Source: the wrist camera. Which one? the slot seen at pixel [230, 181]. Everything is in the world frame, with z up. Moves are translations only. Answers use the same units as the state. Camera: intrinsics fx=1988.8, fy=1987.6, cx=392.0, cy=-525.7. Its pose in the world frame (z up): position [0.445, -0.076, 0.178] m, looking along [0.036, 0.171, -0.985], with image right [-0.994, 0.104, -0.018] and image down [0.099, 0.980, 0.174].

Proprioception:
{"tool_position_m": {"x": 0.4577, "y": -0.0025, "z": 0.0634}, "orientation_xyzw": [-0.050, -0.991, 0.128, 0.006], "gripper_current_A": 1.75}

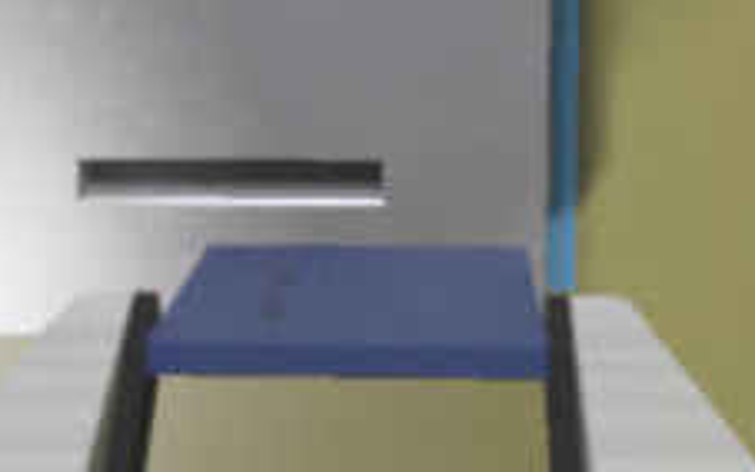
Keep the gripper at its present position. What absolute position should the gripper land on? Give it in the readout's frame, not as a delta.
{"x": 0.4577, "y": -0.0025, "z": 0.0634}
